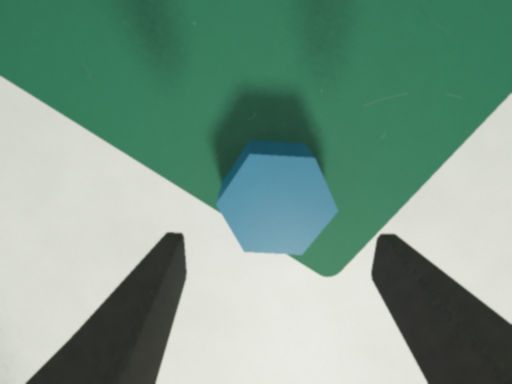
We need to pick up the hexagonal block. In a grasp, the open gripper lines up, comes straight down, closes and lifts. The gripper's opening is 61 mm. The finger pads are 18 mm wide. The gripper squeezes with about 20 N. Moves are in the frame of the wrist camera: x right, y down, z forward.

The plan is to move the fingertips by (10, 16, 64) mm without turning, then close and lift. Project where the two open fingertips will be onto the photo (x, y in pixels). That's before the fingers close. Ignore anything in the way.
(230, 261) and (347, 261)

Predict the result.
The fingers miss it, and close on air.
